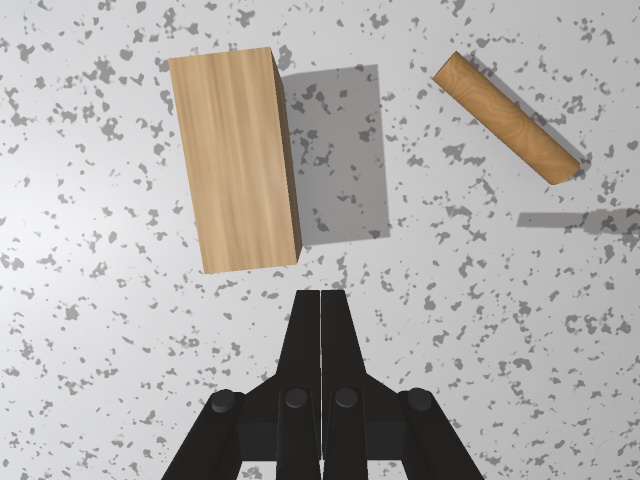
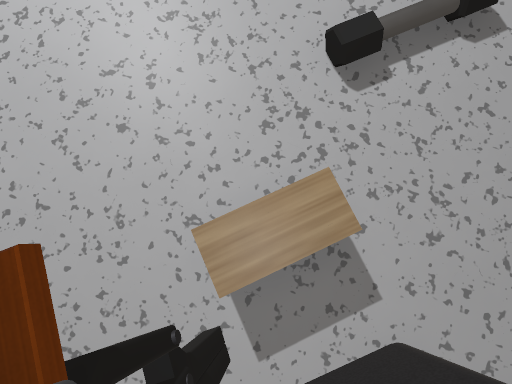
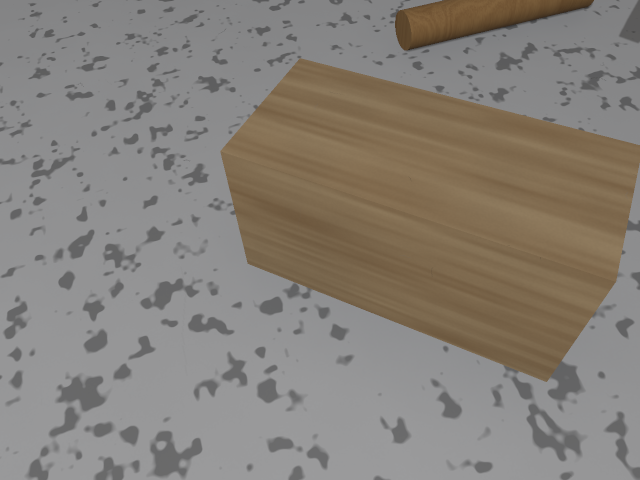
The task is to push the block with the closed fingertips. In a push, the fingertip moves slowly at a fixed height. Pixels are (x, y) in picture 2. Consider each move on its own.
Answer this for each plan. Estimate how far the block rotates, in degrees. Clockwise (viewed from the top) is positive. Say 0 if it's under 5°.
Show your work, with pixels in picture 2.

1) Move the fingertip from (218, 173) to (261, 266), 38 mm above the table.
Center of mass: (274, 232)
Looking along the push, its line passes 24 mm right of the center of mass.
Pushing on the right turns it counterclockwise.
Answer: -44

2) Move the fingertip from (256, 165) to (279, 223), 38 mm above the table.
Center of mass: (274, 232)
Looking along the push, its line passes 7 mm left of the center of mass.
Pushing on the left turns it clockwise.
Answer: 6

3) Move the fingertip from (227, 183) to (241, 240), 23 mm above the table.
Center of mass: (274, 232)
Looking along the push, its line passes 31 mm right of the center of mass.
Pushing on the right turns it counterclockwise.
Answer: -27

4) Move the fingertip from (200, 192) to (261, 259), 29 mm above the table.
Center of mass: (274, 232)
Looking along the push, its line passes 25 mm right of the center of mass.
Pushing on the right turns it counterclockwise.
Answer: -39

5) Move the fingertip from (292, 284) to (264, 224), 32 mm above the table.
Center of mass: (274, 232)
Looking along the push, its line passes 5 mm left of the center of mass.
Pushing on the left turns it clockwise.
Answer: 27
